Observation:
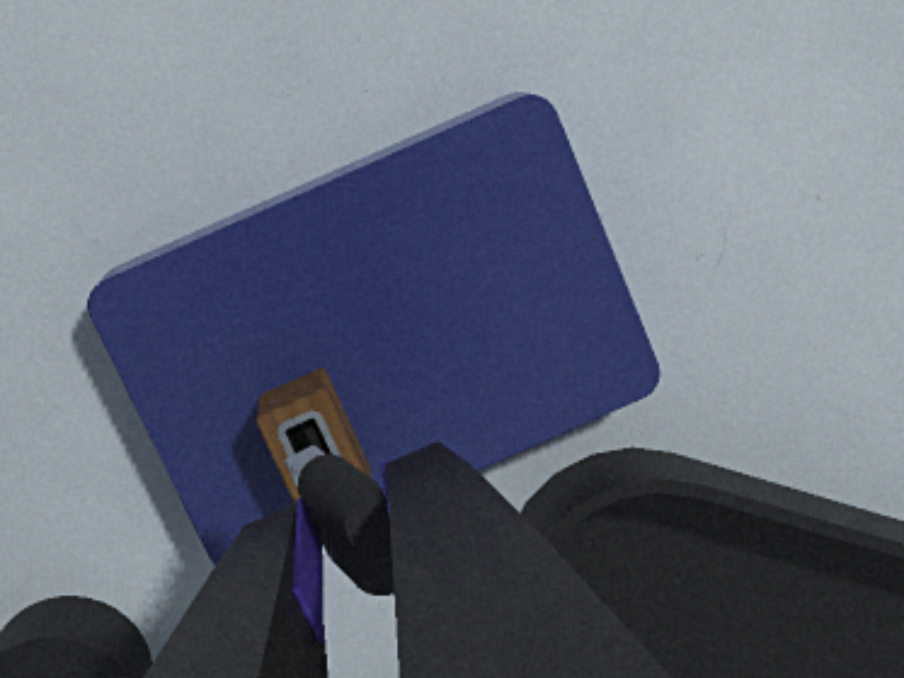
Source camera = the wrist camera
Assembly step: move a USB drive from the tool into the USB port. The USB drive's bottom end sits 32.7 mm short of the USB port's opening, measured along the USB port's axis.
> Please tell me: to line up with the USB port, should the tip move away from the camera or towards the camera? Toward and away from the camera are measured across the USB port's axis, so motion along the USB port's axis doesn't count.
Away
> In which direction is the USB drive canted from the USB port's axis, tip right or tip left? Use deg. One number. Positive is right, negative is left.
-13
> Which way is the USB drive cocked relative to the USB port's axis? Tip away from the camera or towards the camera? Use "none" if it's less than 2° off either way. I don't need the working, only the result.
Away
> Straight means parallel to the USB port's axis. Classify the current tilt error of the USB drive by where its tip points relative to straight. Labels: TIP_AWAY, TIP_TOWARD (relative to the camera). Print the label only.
TIP_AWAY
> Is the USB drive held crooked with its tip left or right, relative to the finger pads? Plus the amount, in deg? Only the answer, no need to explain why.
Left, 14°
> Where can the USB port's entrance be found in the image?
(315, 459)
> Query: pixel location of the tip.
(317, 491)
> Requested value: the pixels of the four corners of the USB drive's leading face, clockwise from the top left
(283, 459), (314, 444), (350, 522), (320, 538)
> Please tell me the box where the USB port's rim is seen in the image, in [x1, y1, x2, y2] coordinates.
[283, 416, 347, 500]
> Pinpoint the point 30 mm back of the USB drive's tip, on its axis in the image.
(376, 542)
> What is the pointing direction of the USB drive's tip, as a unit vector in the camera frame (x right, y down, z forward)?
[-0.29, -0.09, 0.95]
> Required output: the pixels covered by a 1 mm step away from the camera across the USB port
6.1
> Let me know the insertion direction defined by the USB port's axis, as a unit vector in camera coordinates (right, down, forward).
[-0.08, -0.20, 0.98]
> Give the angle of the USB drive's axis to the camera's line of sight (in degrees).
17°
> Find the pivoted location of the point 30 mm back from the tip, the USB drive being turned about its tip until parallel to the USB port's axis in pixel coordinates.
(319, 572)
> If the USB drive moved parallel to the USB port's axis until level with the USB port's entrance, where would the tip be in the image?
(316, 427)
